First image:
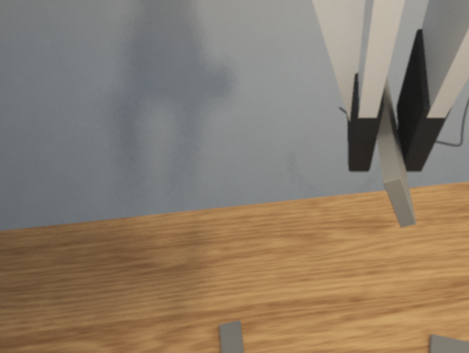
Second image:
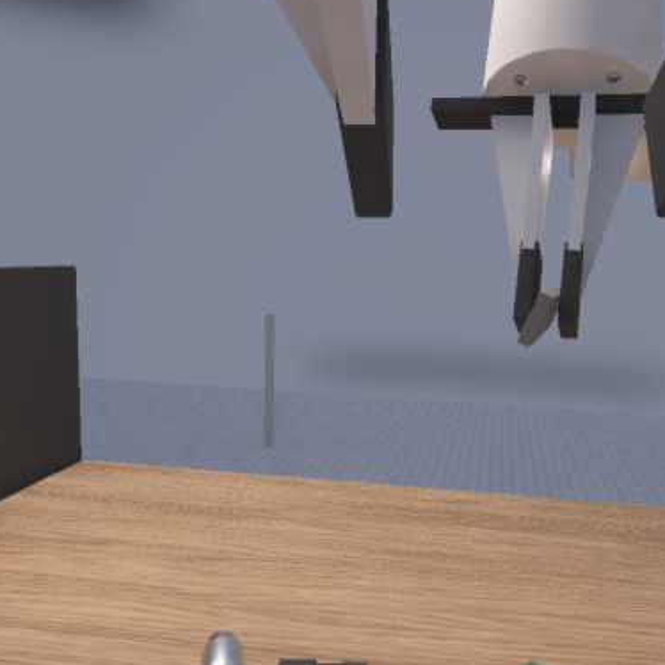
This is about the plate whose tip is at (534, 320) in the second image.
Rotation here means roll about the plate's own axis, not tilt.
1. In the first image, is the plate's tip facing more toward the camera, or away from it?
Away

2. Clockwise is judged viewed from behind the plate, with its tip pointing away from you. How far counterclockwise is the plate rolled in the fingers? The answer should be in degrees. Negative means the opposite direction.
22

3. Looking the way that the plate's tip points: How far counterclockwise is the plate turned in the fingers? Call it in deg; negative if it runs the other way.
22
